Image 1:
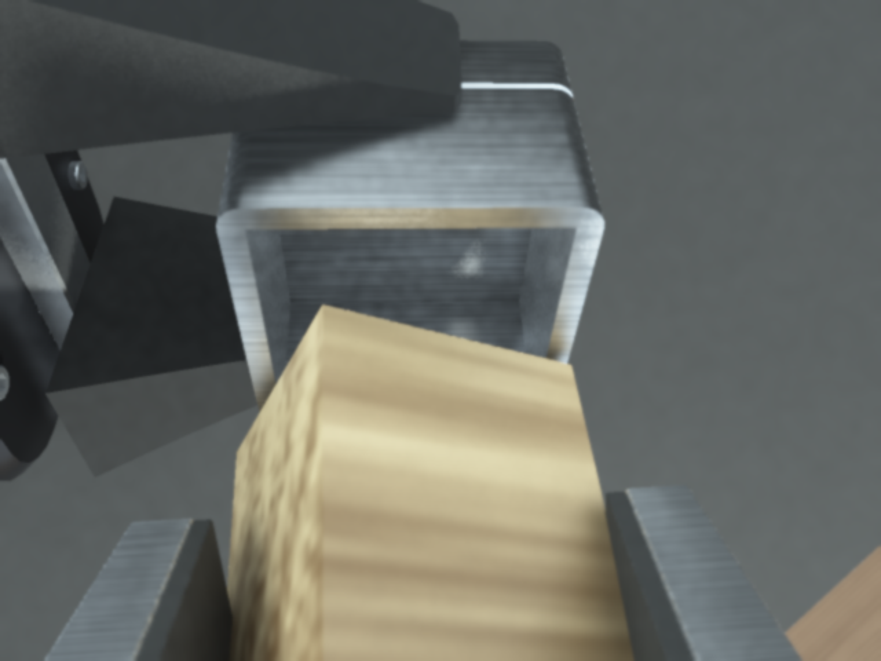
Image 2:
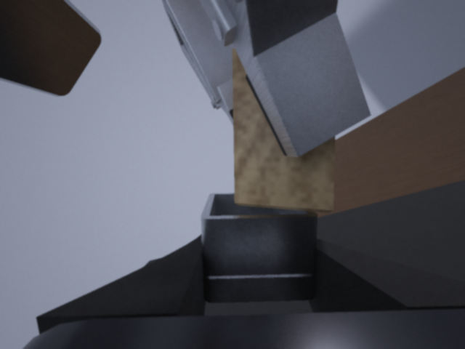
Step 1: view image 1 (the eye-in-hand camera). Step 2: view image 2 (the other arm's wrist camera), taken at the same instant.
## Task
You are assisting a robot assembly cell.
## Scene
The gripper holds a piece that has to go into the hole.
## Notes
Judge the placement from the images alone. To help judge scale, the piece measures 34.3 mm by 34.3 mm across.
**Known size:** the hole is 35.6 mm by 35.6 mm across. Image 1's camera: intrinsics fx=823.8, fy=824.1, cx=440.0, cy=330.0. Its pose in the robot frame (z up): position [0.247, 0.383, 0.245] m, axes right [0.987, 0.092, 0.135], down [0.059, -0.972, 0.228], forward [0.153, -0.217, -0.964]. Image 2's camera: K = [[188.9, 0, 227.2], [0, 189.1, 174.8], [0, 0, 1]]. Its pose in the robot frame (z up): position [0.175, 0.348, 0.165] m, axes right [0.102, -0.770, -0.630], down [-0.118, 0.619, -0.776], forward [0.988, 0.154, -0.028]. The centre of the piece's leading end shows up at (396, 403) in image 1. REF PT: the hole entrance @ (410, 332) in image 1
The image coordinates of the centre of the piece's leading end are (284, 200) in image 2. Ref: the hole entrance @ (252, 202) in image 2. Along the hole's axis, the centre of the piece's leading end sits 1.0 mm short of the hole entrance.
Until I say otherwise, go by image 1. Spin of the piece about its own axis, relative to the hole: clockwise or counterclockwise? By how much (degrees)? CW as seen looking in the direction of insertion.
24.4° clockwise
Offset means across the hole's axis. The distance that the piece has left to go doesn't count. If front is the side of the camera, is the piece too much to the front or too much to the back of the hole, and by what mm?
Too much to the back, 14 mm.
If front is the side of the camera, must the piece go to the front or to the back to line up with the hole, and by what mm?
To the front, 14 mm.
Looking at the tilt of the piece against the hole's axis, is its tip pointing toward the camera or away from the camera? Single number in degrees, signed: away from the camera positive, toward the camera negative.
-0.1
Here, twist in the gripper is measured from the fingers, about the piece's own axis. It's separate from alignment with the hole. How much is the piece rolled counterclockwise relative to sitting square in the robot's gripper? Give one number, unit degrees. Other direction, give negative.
-29.3
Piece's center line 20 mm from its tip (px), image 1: (406, 540)
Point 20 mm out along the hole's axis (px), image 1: (415, 475)
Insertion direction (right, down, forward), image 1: [-0.05, -0.78, 0.62]
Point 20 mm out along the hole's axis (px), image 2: (251, 157)
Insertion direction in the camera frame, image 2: [0.02, 0.99, 0.12]
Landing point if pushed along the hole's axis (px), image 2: (284, 202)
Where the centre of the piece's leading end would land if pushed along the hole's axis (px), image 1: (396, 396)
